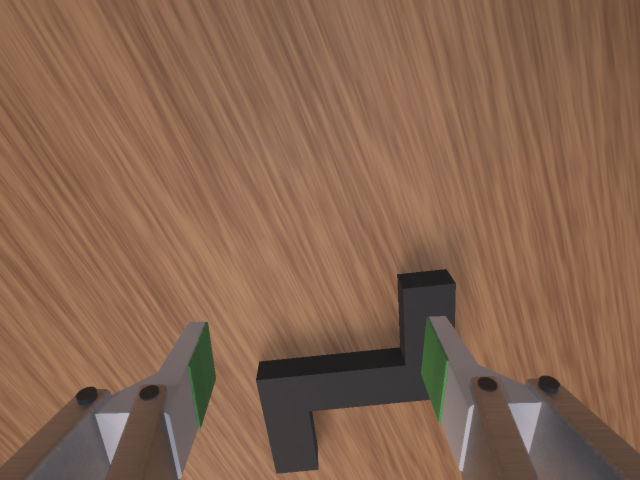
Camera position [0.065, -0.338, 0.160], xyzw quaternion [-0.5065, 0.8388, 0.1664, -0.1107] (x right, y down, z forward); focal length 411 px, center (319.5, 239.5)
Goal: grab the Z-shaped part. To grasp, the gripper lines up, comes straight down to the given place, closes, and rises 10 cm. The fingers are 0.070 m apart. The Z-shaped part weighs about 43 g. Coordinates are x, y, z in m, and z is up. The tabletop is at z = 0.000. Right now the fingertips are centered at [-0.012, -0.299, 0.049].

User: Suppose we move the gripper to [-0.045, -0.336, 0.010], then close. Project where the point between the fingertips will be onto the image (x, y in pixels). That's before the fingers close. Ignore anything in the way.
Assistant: [426, 313]

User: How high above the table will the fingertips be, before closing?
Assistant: 0.010 m

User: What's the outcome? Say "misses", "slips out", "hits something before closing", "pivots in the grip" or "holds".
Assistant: holds

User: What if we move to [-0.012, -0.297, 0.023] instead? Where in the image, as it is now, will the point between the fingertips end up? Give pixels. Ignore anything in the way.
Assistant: [312, 309]

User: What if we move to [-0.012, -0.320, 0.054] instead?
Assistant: [376, 333]

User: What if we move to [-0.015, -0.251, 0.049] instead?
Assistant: [200, 408]

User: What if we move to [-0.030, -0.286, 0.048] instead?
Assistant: [309, 398]
